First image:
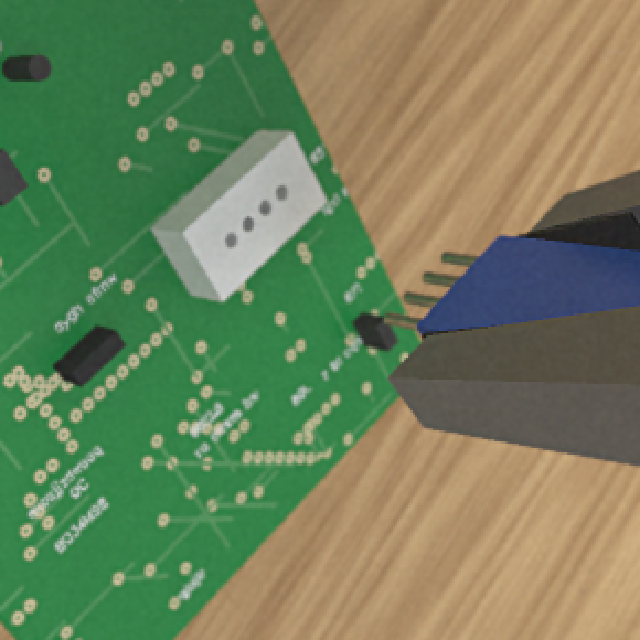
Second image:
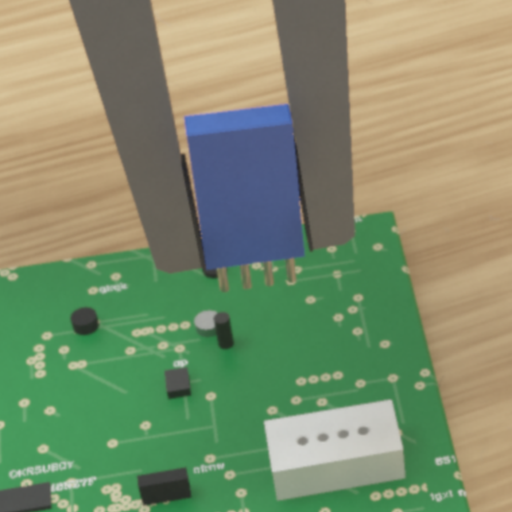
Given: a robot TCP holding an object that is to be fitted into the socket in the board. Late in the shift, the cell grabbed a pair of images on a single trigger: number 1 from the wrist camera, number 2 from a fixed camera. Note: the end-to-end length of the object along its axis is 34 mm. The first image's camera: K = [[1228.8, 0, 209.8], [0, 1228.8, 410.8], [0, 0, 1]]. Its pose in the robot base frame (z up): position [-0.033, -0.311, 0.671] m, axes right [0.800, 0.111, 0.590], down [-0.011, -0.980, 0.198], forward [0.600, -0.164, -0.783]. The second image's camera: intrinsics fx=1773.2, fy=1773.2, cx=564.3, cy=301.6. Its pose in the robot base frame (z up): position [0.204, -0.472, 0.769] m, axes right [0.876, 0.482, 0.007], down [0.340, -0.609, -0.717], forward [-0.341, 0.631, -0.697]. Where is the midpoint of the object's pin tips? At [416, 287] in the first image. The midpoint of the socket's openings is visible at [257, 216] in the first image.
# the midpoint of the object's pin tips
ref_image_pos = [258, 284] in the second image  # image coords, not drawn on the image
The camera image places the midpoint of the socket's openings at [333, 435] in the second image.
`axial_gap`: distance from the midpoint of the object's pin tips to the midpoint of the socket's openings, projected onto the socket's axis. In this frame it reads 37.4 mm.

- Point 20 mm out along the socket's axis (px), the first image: [358, 228]
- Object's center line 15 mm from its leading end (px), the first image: [528, 306]
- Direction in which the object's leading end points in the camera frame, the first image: [-0.62, -0.20, 0.76]
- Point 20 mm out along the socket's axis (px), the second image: [322, 354]
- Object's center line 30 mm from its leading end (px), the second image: [240, 138]
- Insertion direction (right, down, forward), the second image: [-0.01, 0.72, 0.70]
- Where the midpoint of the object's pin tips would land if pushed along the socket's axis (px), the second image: [283, 442]
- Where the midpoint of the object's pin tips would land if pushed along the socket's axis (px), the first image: [214, 254]
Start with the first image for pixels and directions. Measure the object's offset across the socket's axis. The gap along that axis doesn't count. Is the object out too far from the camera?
No
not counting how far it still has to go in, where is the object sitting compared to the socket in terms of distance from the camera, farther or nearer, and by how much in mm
nearer, 6.4 mm
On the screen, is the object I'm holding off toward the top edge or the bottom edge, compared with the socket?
bottom
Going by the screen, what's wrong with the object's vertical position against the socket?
It's low
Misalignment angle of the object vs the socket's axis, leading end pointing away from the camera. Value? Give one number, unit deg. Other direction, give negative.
-2
